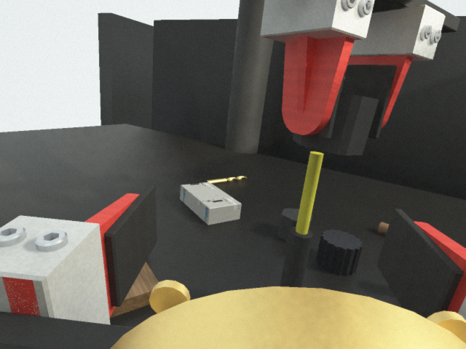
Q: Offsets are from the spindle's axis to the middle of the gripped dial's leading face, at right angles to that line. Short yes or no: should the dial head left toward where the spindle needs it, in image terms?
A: Yes

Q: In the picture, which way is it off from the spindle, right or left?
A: right

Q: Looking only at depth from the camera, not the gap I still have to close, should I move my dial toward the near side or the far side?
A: Toward the far side.

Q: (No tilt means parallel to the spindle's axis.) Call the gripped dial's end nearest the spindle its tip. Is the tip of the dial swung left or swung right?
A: It's swung left.

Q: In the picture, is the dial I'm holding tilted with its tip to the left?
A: Yes
